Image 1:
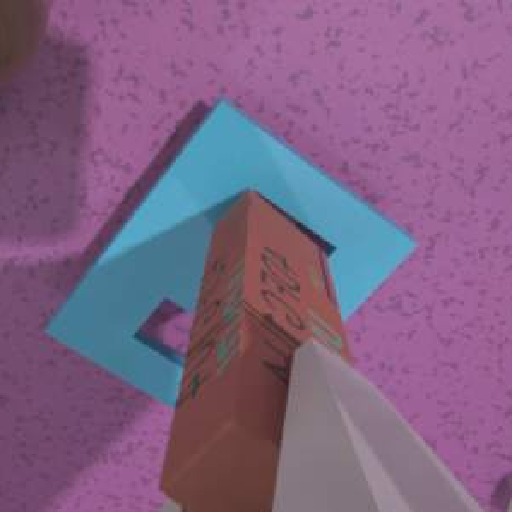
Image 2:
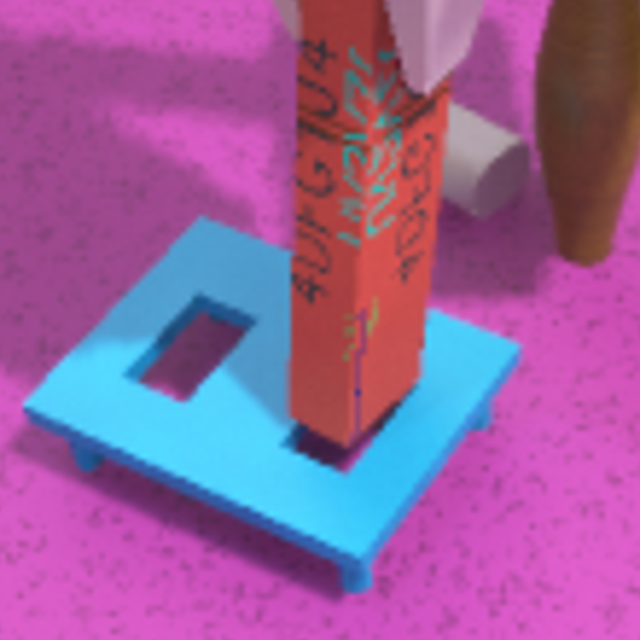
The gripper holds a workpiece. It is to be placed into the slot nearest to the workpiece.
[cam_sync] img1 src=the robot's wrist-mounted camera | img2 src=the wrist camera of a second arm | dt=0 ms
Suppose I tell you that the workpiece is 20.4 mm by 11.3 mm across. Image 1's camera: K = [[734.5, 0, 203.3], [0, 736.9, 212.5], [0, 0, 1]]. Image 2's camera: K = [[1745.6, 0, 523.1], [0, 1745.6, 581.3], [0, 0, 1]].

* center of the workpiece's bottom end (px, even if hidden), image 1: (269, 240)
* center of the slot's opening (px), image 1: (276, 241)
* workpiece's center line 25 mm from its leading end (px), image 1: (270, 288)
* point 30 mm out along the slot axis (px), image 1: (291, 321)
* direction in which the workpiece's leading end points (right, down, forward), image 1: [0.08, -0.29, 0.95]
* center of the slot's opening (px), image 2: (349, 414)
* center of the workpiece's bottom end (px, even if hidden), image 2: (354, 398)
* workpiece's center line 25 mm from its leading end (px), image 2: (363, 276)
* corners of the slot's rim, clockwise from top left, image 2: (351, 357), (417, 384), (346, 475), (279, 445)
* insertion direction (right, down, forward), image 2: [-0.01, 0.59, 0.81]
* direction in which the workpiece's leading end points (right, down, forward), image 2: [-0.12, 0.65, 0.75]
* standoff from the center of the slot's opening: 1.7 mm
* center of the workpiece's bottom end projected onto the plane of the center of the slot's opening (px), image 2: (355, 405)
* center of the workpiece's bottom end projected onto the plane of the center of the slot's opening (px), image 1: (268, 236)

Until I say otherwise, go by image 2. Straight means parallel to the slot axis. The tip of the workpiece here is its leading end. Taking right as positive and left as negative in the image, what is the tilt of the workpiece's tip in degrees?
-7.2°

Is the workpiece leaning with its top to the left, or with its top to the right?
Top to the right

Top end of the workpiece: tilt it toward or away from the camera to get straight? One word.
toward

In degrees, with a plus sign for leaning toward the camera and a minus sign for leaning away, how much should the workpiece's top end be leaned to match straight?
+4.0°

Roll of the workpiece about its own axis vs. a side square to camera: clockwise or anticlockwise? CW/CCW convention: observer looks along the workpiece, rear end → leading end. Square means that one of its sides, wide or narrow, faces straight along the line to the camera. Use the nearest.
clockwise

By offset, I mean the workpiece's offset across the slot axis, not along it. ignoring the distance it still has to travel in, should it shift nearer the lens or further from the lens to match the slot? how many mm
nearer the lens, 1.7 mm

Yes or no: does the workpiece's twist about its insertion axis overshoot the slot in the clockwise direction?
Yes

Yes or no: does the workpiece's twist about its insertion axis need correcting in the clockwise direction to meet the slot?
No

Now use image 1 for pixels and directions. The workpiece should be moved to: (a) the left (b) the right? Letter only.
b

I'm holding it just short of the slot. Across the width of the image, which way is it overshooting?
To the left.
